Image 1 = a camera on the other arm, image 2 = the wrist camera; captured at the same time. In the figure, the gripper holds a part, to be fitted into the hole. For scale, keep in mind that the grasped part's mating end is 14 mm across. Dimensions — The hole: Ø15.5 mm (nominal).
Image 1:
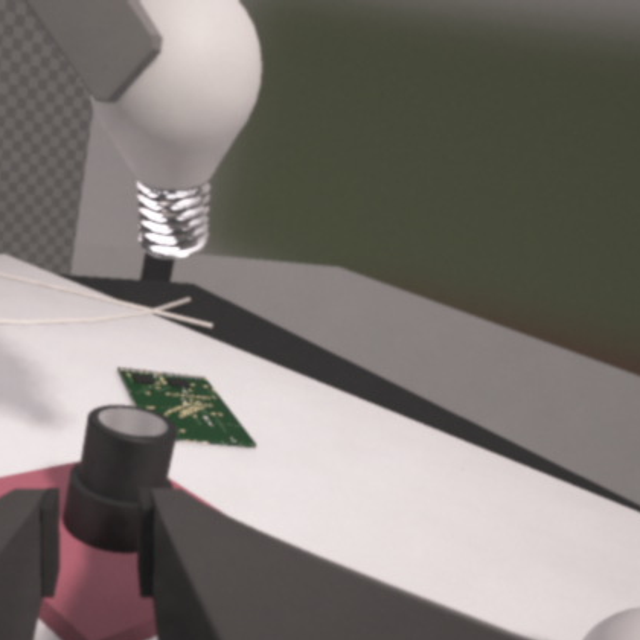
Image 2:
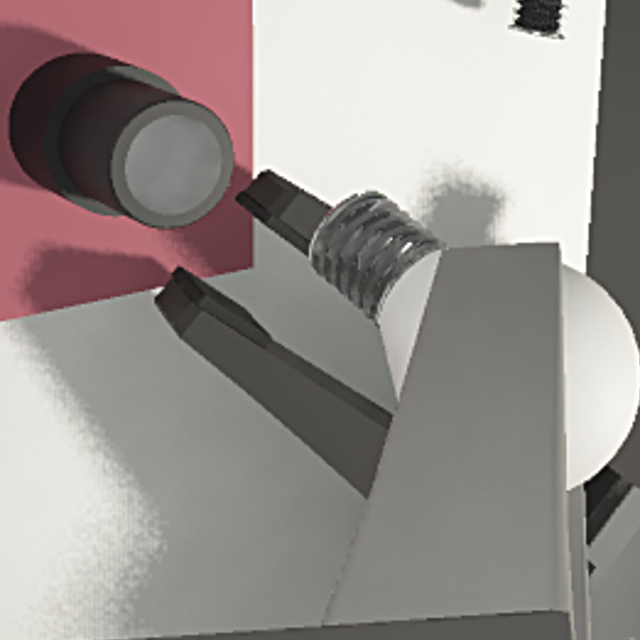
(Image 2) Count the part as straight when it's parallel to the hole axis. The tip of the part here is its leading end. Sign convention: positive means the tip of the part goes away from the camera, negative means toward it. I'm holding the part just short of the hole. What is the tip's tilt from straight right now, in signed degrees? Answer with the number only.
-14.7

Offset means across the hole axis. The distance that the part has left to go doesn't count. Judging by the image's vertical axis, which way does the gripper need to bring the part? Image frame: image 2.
Down

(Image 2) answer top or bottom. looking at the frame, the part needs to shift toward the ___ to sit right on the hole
bottom

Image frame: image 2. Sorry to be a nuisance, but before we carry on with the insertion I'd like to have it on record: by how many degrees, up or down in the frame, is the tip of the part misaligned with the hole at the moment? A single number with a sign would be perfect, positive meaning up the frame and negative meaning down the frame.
+15.0°

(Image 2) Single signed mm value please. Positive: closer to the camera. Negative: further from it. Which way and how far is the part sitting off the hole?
-1
